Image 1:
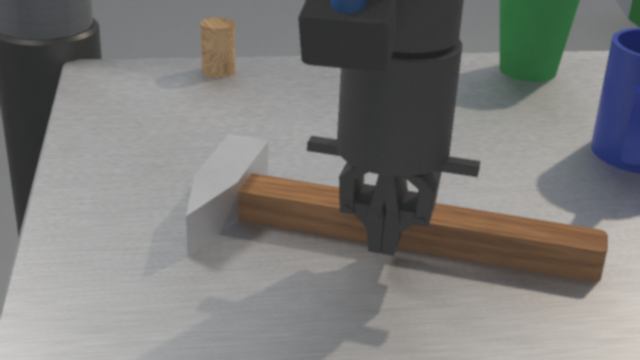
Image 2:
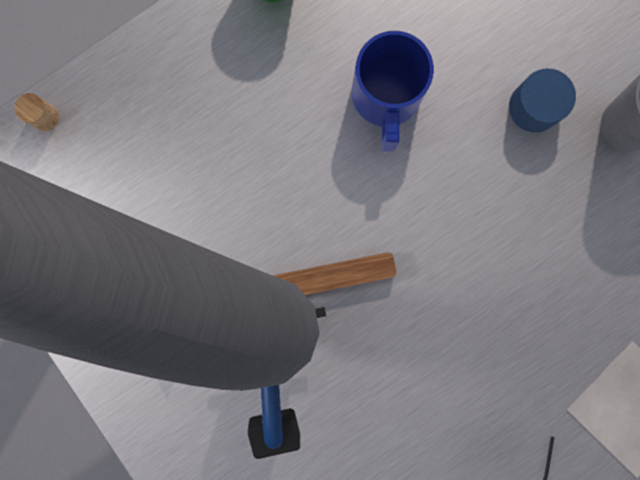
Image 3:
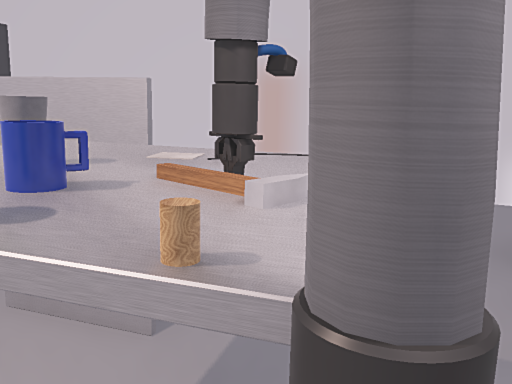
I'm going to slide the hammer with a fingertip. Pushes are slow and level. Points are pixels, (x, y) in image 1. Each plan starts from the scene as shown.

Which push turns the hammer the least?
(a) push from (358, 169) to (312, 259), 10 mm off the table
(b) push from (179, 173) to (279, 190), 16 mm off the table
(b)

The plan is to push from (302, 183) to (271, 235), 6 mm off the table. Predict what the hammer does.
It slides, and turns clockwise by about 40° (seen from above).

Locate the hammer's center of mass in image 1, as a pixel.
(247, 189)

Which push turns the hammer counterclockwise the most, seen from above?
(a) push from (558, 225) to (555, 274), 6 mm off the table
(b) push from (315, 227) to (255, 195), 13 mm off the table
(b)

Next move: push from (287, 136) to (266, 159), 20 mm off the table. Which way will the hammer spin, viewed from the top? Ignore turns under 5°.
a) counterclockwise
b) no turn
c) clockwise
b

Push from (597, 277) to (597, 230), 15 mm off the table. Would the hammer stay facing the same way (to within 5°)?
No.

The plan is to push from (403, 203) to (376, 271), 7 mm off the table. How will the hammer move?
It slides, and turns clockwise by about 40° (seen from above).

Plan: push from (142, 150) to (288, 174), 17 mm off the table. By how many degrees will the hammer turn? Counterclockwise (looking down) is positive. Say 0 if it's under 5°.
-28
